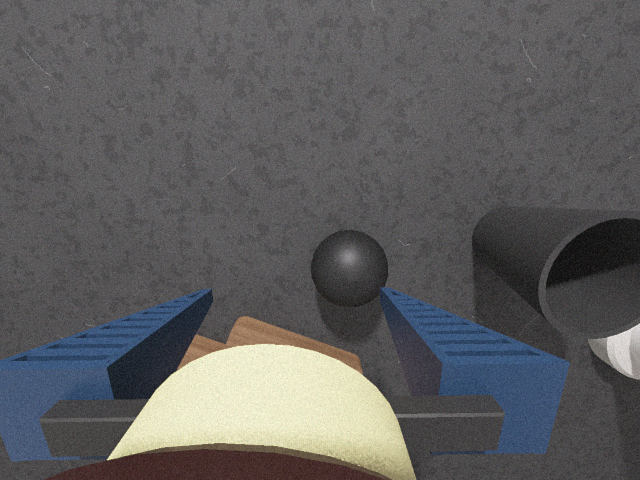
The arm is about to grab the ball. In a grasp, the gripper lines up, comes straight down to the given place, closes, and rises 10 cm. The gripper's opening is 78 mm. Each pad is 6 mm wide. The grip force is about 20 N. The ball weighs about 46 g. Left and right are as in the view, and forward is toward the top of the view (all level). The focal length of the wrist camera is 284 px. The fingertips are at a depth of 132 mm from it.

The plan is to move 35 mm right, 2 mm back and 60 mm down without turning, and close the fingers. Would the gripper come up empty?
No.
